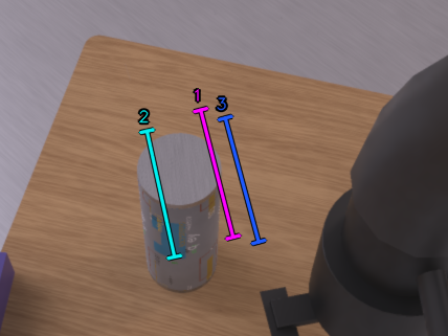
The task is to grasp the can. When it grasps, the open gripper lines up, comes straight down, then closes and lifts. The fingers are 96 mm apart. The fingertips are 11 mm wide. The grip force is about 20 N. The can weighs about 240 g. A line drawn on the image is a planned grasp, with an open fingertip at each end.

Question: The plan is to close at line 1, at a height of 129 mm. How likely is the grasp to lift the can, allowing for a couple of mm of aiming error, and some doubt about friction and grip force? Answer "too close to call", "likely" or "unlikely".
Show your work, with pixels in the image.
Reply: Open fingertips: [200, 110] and [233, 237]
Way in: clear.
The fingers overlap it by 5 mm from their tips.
They only catch its edge, so the first finger pushes it aside.
Answer: unlikely
